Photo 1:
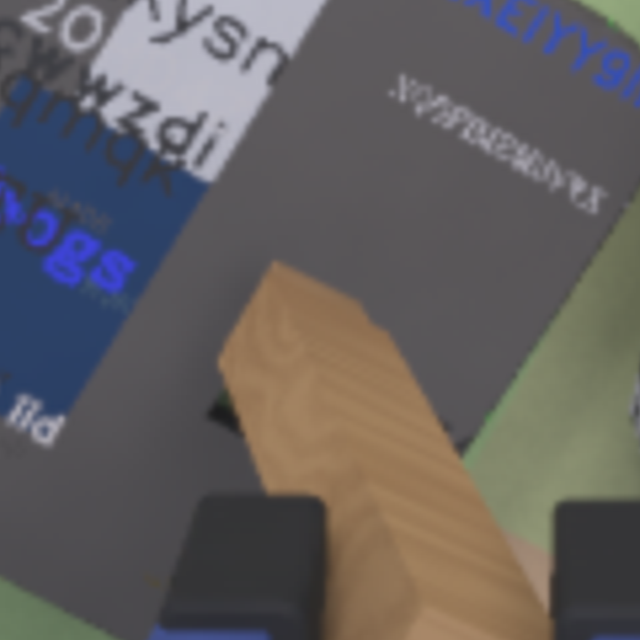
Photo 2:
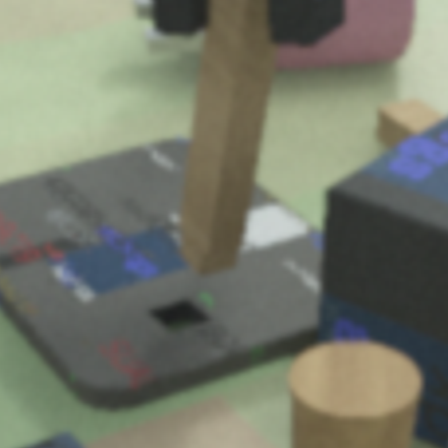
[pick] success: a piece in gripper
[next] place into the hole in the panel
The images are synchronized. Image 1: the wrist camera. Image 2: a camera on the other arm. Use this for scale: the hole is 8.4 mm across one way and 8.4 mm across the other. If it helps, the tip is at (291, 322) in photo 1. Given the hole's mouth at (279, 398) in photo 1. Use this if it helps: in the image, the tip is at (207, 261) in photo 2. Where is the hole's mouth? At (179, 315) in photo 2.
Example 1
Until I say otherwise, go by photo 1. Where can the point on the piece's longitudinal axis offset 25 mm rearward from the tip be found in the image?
(352, 451)
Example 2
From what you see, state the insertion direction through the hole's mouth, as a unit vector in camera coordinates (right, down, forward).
[-0.06, -0.24, 0.97]
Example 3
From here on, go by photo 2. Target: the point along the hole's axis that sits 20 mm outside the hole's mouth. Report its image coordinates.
(177, 213)
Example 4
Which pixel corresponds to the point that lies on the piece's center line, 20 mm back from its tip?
(222, 162)
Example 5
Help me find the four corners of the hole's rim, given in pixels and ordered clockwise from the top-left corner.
(146, 311), (188, 298), (212, 319), (169, 333)
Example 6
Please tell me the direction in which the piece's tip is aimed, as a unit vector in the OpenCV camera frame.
[-0.10, 0.75, 0.65]
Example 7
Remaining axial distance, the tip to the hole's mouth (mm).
6.5 mm
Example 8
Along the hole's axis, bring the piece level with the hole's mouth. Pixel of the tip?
(207, 293)
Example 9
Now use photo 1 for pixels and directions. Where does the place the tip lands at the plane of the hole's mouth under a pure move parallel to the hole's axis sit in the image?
(291, 293)
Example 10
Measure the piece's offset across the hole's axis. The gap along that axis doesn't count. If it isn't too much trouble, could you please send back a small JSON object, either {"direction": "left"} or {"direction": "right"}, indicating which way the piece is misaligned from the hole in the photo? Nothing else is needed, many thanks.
{"direction": "right"}
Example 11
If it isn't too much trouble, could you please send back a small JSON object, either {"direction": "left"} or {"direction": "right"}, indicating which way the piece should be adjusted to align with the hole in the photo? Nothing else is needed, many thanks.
{"direction": "left"}
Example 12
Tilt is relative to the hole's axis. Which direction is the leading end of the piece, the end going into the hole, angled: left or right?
left
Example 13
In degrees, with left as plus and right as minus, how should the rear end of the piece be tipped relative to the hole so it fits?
+9°
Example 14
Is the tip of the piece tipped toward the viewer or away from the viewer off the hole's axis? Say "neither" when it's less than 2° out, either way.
neither
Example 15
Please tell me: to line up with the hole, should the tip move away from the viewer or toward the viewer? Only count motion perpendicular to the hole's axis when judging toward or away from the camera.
away
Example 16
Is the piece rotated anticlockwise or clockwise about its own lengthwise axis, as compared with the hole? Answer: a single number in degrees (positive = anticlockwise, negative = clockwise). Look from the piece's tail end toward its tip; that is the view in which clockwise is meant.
1
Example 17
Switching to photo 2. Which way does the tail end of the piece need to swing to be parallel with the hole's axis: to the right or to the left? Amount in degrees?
7° left
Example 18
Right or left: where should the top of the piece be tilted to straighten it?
left
